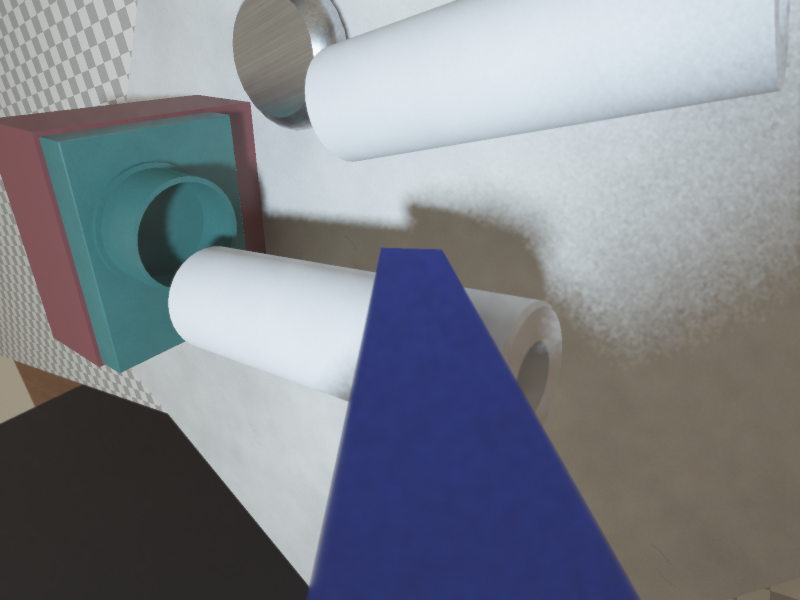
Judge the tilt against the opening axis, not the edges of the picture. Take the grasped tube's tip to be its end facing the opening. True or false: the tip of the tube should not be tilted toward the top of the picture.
False
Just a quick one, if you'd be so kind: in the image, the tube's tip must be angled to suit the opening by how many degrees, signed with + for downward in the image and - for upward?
-6°
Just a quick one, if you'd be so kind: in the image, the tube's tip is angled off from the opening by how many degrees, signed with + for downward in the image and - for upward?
+6°
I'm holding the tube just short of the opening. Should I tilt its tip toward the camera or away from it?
Toward the camera.
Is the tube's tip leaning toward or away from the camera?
It's leaning away from the camera.
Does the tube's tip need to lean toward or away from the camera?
It needs to lean toward the camera.
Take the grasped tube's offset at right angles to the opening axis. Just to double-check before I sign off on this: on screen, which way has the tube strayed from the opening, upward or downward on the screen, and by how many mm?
Downward, 17.4 mm
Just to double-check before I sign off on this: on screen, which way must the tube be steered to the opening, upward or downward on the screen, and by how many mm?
Upward, 17.4 mm
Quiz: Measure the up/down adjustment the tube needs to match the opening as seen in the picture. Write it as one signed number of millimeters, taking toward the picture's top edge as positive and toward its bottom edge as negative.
+17.4 mm
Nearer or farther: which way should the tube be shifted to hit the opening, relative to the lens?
Nearer
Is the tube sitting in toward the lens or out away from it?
out
